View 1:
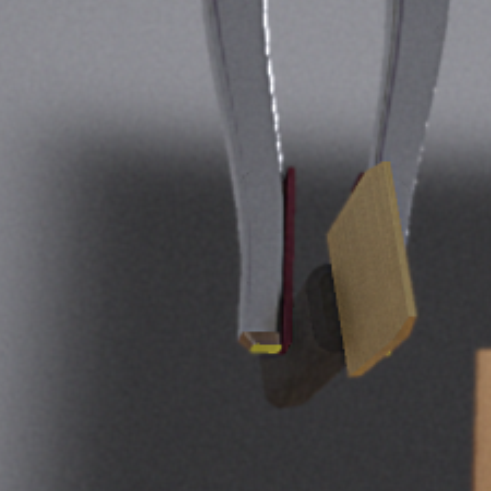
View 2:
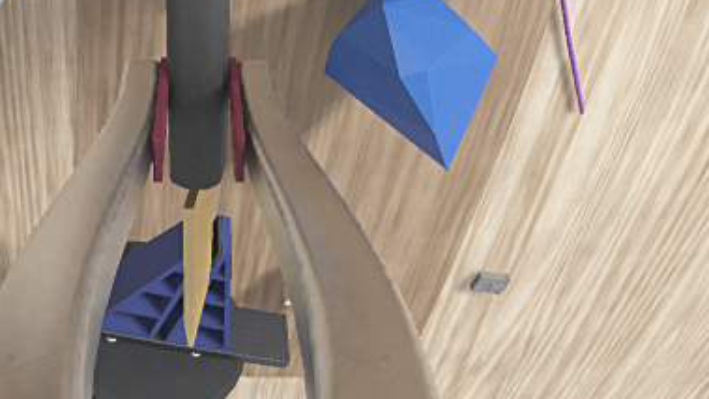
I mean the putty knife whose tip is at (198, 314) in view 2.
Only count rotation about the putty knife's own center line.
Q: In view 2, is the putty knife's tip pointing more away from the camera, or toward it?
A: away

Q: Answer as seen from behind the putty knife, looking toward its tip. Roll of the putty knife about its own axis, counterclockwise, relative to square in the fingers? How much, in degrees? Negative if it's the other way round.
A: -10

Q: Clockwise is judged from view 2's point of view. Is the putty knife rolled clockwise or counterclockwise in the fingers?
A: clockwise
